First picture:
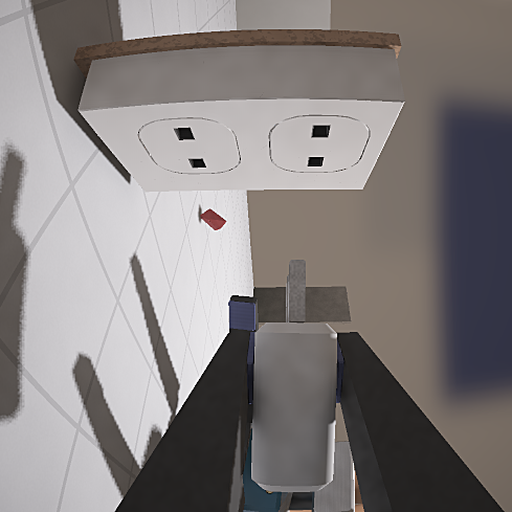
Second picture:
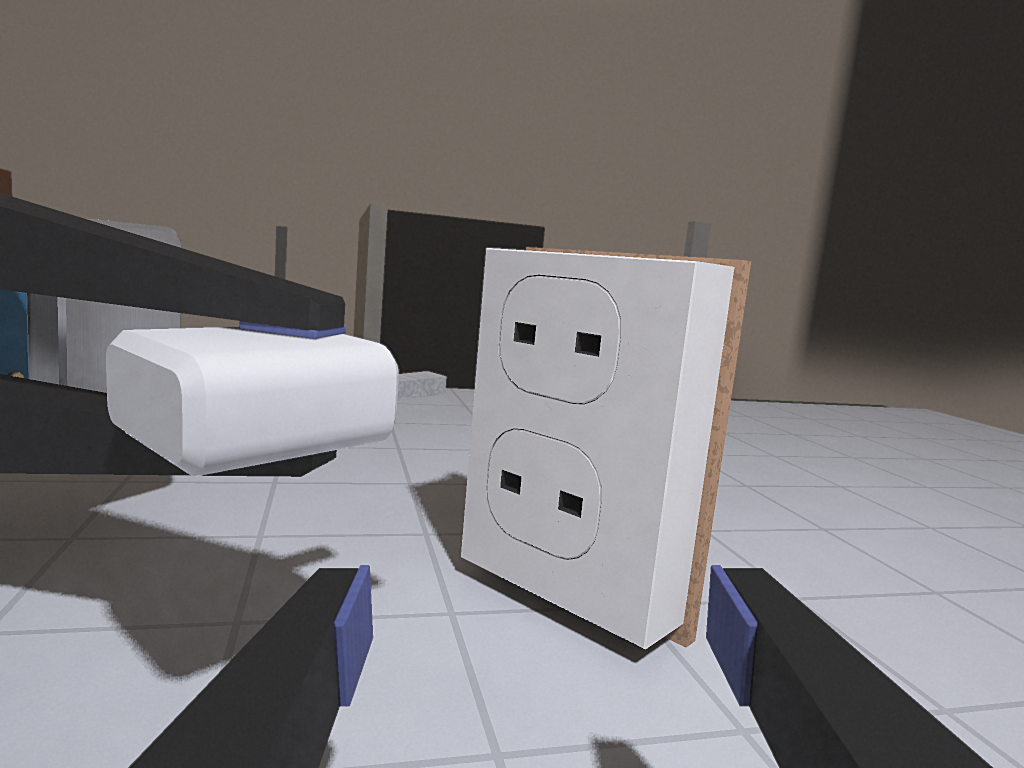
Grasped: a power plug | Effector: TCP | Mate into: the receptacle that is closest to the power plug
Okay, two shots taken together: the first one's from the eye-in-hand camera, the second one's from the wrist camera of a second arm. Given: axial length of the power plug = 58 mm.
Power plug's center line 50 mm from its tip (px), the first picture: (290, 443)
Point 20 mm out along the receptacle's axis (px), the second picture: (505, 339)
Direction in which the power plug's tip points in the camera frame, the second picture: [0.67, -0.09, 0.74]

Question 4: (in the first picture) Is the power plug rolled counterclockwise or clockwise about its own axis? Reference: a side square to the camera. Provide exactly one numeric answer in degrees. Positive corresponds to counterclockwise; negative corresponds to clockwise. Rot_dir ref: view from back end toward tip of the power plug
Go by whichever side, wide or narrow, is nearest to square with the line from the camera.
-3
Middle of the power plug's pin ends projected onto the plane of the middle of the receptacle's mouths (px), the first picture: (292, 134)
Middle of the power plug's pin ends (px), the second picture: (406, 373)
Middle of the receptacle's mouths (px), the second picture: (555, 338)
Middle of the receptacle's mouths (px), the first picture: (317, 147)
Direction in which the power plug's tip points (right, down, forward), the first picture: [0.03, -0.96, 0.28]
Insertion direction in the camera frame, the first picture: [0.00, -0.96, 0.28]
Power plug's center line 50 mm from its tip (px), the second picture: (190, 394)
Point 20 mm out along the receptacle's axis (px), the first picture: (320, 201)

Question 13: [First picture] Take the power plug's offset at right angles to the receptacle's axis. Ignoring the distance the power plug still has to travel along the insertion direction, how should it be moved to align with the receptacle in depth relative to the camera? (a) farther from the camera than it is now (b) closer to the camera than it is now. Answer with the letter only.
a
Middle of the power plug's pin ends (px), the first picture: (295, 269)

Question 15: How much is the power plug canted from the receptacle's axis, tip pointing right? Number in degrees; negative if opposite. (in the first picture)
2

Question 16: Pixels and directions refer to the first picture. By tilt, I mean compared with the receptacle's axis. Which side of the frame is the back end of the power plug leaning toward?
Left

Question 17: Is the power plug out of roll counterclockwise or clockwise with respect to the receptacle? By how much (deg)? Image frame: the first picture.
Clockwise, 1°
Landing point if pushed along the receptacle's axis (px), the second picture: (527, 365)

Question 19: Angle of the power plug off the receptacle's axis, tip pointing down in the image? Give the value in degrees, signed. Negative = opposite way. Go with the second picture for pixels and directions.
-1

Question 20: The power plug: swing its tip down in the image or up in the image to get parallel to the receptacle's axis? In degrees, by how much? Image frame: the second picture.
Down, 1°

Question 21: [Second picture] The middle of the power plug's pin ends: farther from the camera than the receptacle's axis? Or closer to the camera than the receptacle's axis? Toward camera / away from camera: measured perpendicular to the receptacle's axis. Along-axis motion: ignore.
Farther
